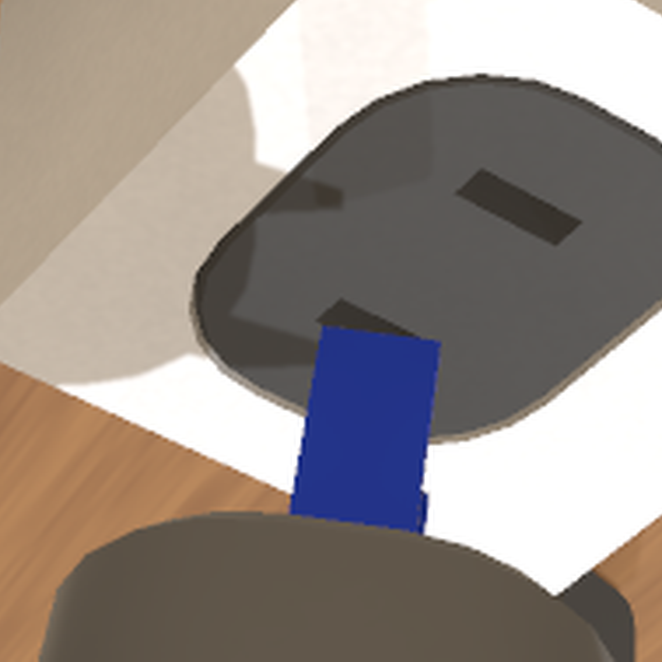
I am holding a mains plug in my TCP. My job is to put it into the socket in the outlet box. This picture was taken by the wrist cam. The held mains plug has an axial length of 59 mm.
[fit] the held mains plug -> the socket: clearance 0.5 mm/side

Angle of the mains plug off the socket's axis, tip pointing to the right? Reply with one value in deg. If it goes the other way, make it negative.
+10
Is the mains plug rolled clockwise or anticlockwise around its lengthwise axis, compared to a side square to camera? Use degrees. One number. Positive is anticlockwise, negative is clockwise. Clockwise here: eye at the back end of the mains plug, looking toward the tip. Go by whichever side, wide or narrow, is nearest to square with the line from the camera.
+4
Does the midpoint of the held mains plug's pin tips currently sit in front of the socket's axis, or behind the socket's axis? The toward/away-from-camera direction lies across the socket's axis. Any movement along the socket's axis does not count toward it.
Behind
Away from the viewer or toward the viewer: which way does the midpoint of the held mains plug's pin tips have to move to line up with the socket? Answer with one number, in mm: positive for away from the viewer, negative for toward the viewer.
-3.1
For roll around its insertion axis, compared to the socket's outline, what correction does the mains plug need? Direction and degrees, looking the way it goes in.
Clockwise 35°
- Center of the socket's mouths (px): [447, 272]
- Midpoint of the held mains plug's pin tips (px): [377, 415]
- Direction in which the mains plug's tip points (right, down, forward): [0.17, -0.60, 0.78]
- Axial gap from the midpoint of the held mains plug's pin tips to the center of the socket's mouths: 7.2 mm
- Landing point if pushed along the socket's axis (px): [371, 314]
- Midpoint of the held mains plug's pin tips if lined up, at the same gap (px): [456, 373]
